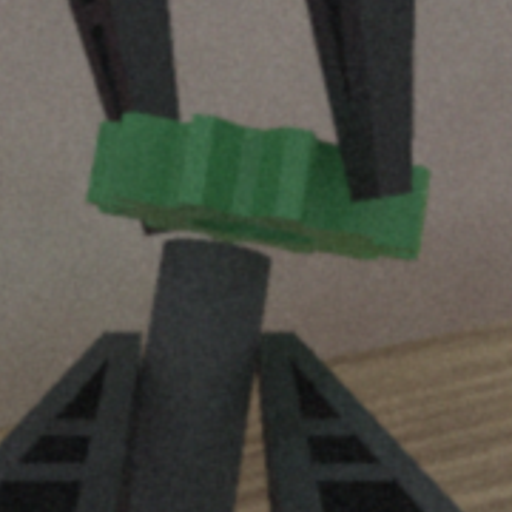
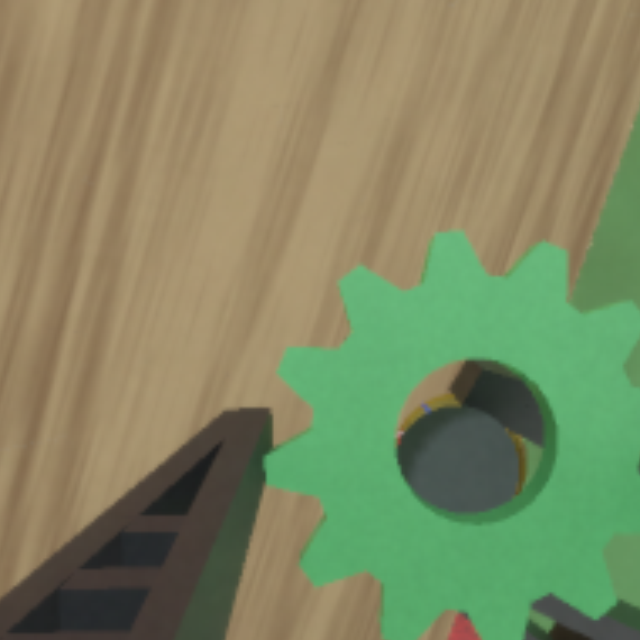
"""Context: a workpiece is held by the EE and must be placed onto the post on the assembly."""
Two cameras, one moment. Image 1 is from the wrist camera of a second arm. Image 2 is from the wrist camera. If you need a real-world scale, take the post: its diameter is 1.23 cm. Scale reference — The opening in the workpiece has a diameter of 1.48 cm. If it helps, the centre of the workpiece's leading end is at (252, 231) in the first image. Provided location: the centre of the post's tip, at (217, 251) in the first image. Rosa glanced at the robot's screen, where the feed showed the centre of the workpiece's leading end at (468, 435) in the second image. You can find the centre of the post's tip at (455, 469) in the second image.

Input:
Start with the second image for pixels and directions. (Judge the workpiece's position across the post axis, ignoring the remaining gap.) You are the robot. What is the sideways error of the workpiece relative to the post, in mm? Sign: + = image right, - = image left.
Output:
+1.2 mm
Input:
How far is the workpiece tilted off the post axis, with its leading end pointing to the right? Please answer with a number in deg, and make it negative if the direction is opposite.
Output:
-5
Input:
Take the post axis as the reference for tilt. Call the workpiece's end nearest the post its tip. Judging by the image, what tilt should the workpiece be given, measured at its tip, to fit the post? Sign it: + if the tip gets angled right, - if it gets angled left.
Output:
5°
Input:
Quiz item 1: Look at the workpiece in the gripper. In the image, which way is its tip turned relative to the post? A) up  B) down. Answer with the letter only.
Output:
A
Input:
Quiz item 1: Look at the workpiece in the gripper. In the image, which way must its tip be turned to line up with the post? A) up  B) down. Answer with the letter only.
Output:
B
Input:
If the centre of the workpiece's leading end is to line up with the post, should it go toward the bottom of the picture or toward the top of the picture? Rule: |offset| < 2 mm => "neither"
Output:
down
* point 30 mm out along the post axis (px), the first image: (257, 4)
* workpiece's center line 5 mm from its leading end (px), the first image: (258, 188)
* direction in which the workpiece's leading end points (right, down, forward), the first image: [-0.16, 0.97, -0.18]
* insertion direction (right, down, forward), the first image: [-0.16, 0.95, -0.28]
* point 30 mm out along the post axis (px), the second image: (451, 479)
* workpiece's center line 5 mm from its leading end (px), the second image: (472, 438)
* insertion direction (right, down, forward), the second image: [0.00, 0.19, 0.98]
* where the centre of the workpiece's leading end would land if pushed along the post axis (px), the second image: (468, 435)
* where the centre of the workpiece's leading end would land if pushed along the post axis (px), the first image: (247, 257)
